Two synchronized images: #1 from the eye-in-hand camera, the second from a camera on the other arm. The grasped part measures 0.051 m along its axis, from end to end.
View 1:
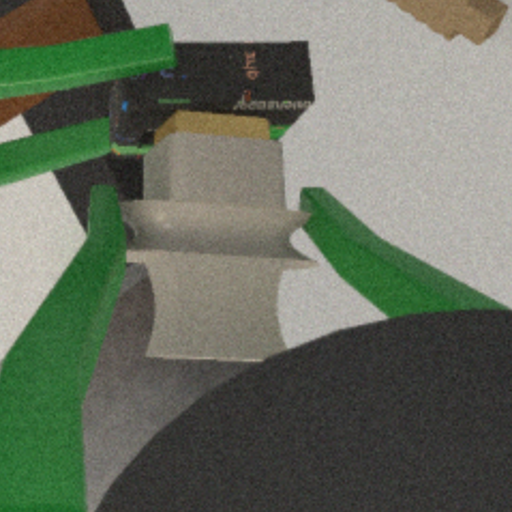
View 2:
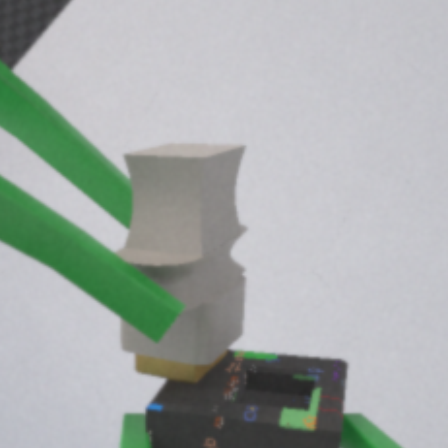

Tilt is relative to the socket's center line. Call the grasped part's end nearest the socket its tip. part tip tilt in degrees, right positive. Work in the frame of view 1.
2.8
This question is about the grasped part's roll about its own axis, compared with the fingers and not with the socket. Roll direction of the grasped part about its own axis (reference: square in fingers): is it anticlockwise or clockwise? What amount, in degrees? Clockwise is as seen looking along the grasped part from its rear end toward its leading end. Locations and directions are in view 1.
clockwise, 10.1 degrees
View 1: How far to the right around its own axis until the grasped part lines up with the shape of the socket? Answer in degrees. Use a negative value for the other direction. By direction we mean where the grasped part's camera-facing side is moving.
-10.1
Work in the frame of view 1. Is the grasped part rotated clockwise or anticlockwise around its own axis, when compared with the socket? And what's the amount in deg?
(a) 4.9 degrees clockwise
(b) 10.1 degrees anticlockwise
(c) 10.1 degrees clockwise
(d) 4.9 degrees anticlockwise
c
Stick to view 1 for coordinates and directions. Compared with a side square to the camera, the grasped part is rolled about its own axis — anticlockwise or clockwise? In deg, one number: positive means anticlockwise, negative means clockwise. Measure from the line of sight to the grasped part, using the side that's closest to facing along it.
-21.5
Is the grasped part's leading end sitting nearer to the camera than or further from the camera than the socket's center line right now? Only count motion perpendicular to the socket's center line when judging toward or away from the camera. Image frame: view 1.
nearer
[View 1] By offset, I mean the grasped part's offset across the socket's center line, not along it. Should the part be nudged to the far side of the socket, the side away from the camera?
Yes
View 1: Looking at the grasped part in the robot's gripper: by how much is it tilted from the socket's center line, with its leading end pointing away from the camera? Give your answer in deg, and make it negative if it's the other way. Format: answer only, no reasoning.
-0.4
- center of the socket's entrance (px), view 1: [185, 142]
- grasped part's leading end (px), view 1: [209, 124]
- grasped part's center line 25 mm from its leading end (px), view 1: [212, 233]
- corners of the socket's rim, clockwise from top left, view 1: [144, 132], [237, 131], [222, 151], [137, 152]
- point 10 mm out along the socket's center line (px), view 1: [187, 180]
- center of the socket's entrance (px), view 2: [275, 386]
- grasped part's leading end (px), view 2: [182, 363]
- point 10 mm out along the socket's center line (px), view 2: [277, 346]
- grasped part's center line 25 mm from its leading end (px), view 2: [184, 265]
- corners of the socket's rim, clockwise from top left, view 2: [246, 366], [316, 373], [309, 409], [230, 400]
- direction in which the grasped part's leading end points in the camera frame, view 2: [0.03, 0.93, 0.38]
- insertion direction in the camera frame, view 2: [0.02, 0.94, 0.33]
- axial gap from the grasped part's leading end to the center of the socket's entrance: 0.0028 m
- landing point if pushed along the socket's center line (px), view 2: [182, 374]
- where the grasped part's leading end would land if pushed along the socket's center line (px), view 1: [208, 112]
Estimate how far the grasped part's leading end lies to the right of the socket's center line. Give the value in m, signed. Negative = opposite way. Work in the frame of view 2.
-0.0224
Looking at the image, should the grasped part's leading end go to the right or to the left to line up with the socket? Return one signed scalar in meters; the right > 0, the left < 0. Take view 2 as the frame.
0.0224
